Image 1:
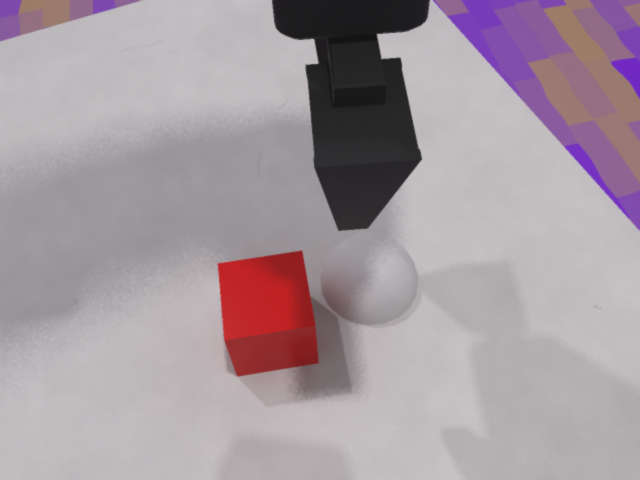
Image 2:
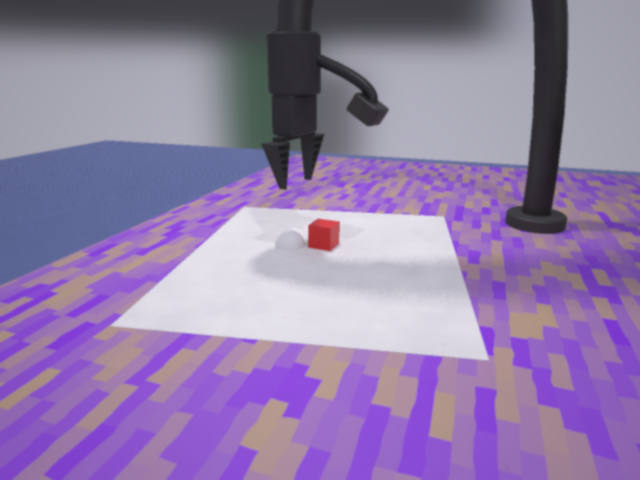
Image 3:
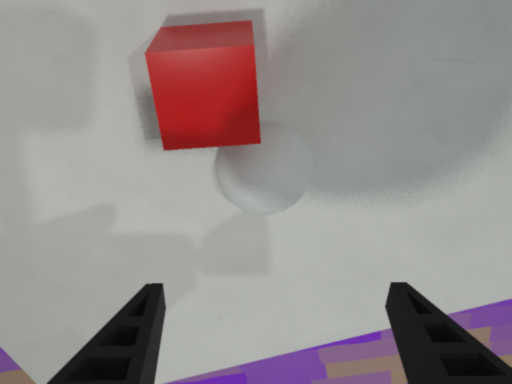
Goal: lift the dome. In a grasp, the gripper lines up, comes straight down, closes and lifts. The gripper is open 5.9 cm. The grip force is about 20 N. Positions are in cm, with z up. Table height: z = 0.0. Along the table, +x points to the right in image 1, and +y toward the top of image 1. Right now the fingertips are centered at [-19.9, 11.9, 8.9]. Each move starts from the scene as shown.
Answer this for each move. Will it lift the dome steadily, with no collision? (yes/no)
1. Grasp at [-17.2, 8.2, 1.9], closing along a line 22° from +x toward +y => no
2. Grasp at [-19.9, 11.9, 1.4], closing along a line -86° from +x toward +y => no
